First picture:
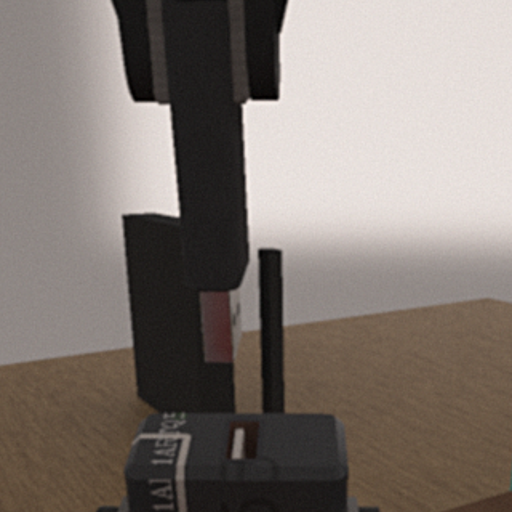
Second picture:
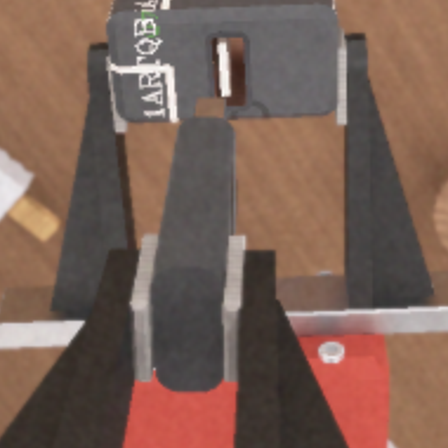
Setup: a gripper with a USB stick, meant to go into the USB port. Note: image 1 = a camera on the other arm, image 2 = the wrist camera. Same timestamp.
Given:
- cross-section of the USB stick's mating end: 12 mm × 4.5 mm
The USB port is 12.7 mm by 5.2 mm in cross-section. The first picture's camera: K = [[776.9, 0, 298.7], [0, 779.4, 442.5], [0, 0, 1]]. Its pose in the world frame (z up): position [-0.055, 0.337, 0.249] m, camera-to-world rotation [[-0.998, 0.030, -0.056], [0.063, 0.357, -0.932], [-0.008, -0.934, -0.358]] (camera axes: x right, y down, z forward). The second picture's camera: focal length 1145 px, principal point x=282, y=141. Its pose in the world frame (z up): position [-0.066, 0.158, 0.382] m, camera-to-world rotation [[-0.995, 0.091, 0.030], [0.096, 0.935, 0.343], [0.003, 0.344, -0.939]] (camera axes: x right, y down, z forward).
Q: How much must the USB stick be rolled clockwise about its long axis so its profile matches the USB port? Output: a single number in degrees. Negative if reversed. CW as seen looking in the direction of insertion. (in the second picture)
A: -2
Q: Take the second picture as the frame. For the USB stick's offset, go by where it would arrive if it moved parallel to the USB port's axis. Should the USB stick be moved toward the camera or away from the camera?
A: toward the camera
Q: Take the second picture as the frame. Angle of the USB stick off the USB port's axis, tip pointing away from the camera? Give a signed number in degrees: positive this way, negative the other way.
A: 3
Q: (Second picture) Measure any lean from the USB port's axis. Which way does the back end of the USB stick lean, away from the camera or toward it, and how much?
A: Toward the camera, 3 degrees.
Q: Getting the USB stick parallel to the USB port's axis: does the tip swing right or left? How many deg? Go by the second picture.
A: 1° left
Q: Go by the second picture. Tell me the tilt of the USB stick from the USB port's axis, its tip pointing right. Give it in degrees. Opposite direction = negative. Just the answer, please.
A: 1
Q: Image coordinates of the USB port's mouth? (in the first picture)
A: x=243, y=439
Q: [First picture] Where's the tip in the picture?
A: x=224, y=348
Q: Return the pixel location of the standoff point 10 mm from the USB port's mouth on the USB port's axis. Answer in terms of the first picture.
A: x=240, y=388
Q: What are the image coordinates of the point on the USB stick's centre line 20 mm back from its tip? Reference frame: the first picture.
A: x=215, y=221
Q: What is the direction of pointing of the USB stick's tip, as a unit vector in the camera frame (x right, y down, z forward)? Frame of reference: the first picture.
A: [0.02, 0.87, 0.48]
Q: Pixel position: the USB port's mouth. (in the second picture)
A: x=229, y=72
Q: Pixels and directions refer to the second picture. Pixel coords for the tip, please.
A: x=212, y=132
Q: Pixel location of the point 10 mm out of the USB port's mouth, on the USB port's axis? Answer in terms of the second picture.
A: x=228, y=101
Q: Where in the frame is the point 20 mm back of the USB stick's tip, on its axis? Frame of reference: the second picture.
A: x=203, y=201
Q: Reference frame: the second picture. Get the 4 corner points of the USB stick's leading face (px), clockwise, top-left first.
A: x=196, y=96, x=226, y=97, x=227, y=167, x=198, y=167
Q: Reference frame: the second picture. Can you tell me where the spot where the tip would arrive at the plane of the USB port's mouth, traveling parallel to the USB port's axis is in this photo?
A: x=215, y=78
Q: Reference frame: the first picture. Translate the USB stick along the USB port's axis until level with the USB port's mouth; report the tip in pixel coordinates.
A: x=229, y=442
